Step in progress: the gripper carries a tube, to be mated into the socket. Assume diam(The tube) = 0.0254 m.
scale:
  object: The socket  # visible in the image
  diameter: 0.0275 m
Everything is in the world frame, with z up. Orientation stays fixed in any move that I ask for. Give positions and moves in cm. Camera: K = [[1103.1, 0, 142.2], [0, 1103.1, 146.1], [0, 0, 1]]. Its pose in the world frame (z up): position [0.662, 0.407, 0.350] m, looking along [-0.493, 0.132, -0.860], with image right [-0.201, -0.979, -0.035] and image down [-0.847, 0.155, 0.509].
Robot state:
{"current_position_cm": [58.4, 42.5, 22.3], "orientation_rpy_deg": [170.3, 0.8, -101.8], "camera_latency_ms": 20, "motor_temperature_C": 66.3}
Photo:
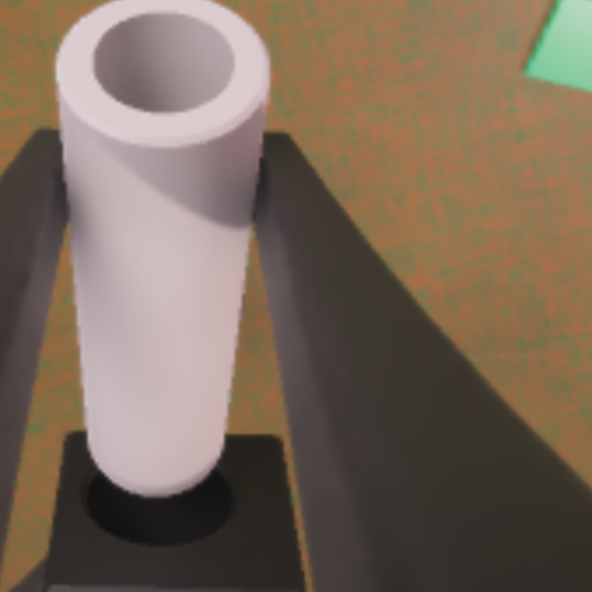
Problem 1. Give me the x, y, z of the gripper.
[58.4, 42.5, 22.3]
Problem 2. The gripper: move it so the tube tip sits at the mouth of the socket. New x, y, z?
[57.2, 42.6, 22.7]
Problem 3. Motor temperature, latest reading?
66.3 C
